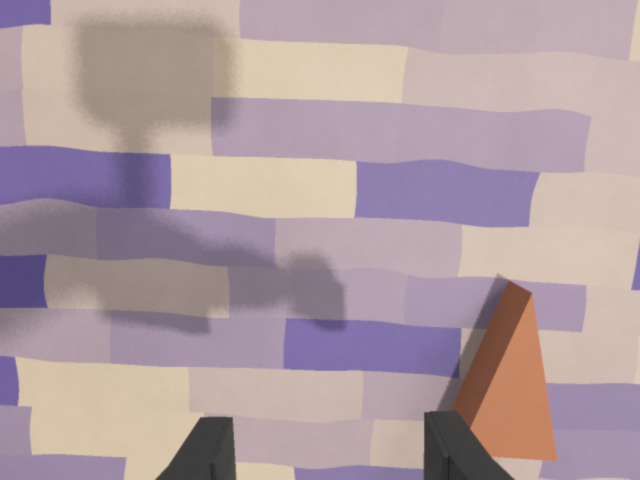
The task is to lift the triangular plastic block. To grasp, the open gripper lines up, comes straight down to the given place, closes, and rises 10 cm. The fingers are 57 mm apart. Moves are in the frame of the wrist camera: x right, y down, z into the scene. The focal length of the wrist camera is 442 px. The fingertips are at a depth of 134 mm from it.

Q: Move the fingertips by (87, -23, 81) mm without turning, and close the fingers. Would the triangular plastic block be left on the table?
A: No.

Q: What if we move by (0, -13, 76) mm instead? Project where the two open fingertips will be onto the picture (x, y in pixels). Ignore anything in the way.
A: (265, 348) and (385, 345)

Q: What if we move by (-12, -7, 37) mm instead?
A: (221, 387) and (369, 384)

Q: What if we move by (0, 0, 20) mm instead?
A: (246, 424) and (409, 420)
